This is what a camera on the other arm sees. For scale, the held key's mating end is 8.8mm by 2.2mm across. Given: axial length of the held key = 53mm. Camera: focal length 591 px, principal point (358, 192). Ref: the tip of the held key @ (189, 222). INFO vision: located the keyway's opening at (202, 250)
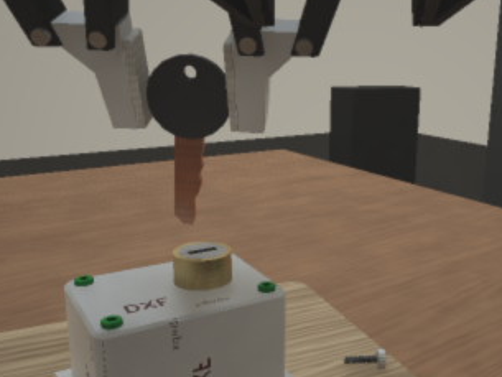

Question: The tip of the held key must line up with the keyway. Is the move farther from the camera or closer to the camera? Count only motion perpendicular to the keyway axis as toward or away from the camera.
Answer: Closer

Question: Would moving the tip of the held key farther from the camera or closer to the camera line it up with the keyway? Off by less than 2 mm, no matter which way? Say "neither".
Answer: Closer

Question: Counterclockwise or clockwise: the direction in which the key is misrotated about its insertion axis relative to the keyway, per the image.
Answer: clockwise

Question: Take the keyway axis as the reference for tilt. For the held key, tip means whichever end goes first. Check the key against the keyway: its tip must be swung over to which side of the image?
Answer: Right

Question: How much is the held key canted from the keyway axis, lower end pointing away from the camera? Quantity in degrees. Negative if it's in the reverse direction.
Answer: +7

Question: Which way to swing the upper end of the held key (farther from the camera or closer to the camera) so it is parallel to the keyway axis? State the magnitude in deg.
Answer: Farther, 7°
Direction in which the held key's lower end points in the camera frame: [-0.10, 0.94, 0.34]
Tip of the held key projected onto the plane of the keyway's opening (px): (190, 247)
